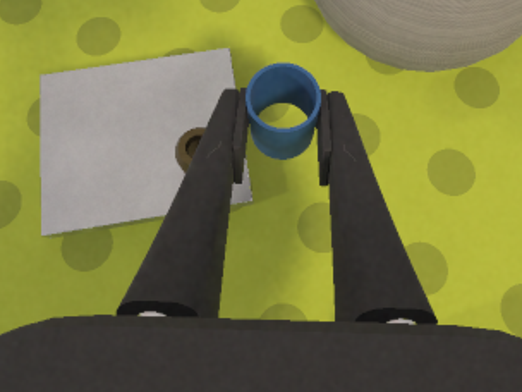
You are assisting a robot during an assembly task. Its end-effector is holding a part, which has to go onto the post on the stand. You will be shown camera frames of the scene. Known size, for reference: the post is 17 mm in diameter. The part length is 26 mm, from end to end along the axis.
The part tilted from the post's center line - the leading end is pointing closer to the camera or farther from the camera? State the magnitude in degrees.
0 degrees
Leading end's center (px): (282, 129)
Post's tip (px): (198, 147)
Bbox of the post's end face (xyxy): [178, 128, 218, 166]
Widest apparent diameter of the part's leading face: 63 px
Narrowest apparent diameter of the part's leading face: 60 px
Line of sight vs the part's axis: 19 degrees
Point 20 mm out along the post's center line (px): (187, 127)
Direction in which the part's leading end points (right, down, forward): [-0.01, 0.34, 0.94]
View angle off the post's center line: 19 degrees
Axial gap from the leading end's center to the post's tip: 12.9 mm
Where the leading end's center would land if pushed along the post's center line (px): (282, 141)
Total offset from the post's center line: 28.0 mm
